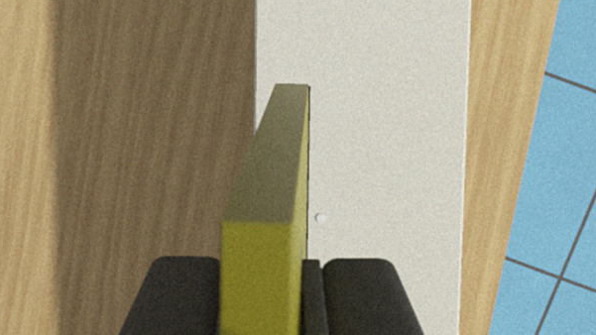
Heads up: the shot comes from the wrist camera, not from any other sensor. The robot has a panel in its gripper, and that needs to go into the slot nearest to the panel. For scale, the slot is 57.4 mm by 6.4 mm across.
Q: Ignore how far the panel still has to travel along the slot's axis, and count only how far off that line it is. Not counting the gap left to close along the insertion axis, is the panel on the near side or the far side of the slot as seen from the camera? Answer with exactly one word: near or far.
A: near
